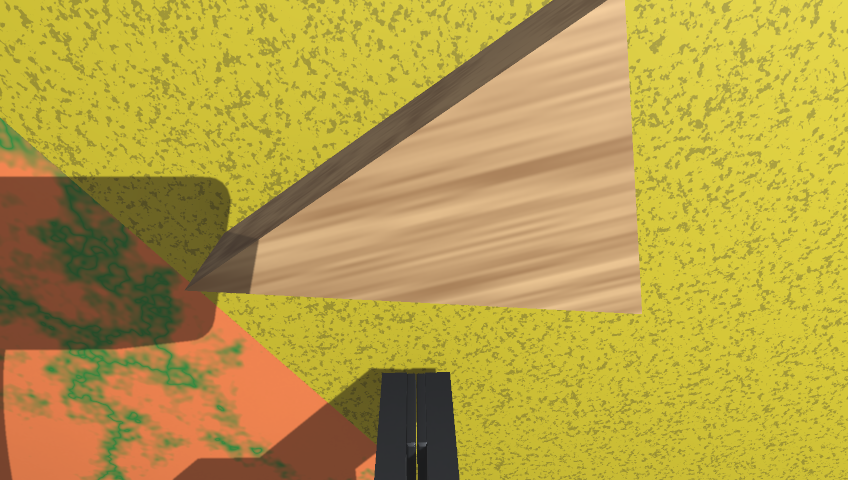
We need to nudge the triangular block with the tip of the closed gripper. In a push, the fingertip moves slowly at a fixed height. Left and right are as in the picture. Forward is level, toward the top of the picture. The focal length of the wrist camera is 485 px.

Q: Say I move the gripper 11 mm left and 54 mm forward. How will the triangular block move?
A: It slides, and turns clockwise by about 35° (seen from above).
